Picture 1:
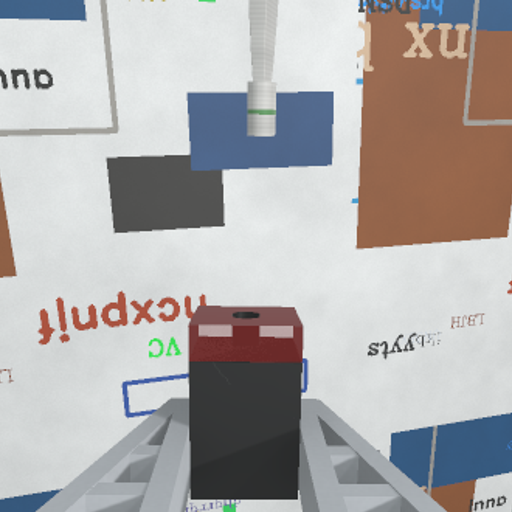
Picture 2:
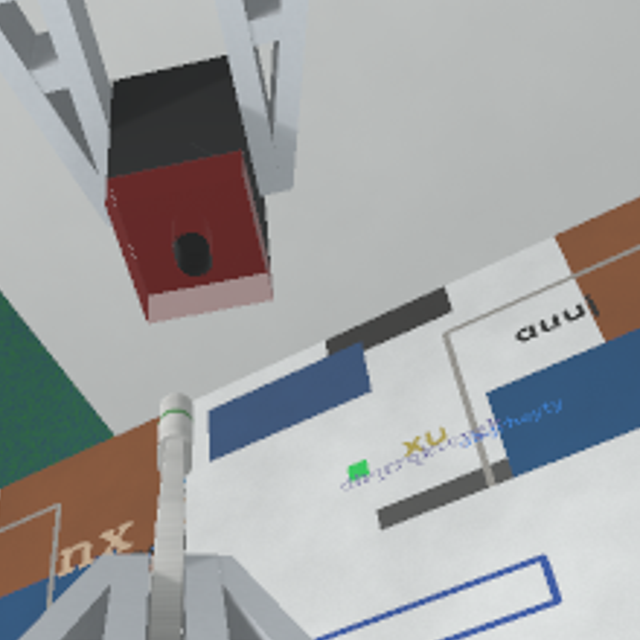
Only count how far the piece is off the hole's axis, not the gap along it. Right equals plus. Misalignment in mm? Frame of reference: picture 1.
2.2 mm
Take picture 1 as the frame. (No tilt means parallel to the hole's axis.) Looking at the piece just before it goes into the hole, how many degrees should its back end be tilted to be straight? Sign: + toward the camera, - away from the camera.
-8°
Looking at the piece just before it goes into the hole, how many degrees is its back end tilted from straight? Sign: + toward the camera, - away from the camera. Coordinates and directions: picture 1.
+8°
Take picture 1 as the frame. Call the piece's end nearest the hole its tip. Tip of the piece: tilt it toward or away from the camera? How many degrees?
Toward, 8°
